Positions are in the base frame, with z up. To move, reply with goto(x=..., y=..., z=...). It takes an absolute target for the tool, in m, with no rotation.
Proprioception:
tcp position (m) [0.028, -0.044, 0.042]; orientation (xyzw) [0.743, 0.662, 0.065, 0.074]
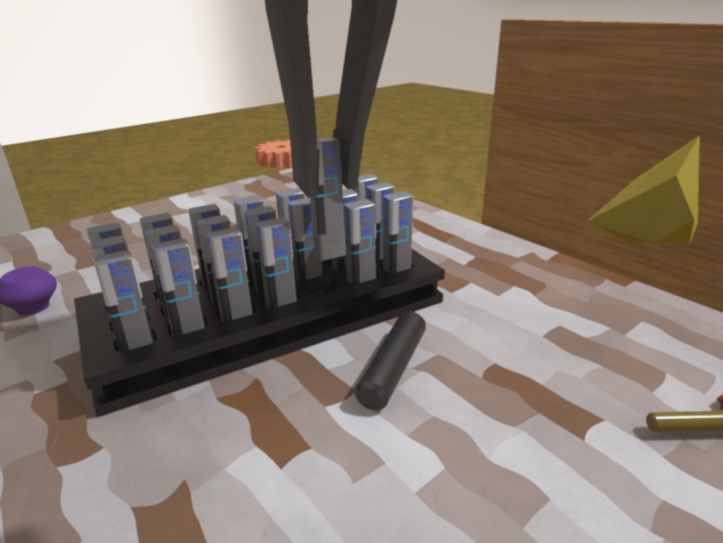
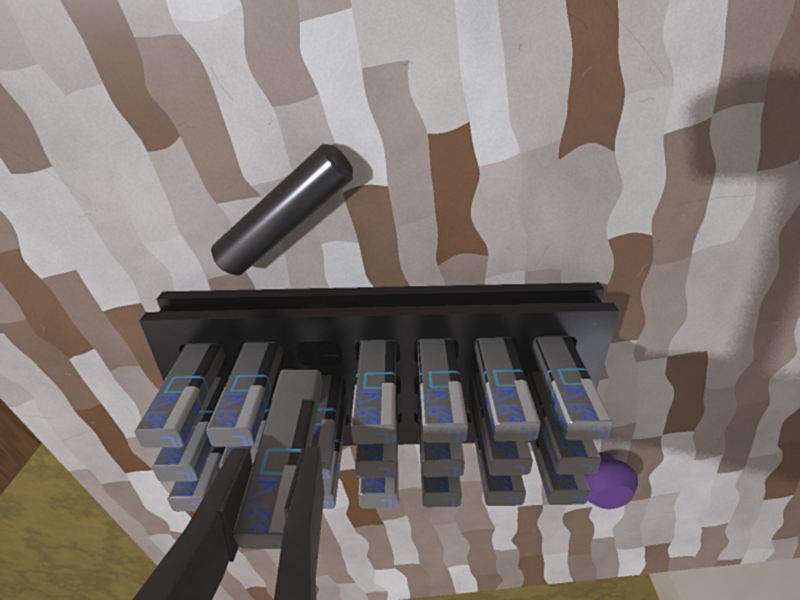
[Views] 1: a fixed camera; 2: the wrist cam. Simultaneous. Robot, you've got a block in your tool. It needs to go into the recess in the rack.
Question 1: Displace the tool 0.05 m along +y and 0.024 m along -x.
goto(x=0.004, y=0.006, z=0.042)

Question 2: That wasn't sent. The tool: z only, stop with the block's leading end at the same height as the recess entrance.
goto(x=0.028, y=-0.044, z=0.021)

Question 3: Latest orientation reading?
[0.743, 0.662, 0.065, 0.074]
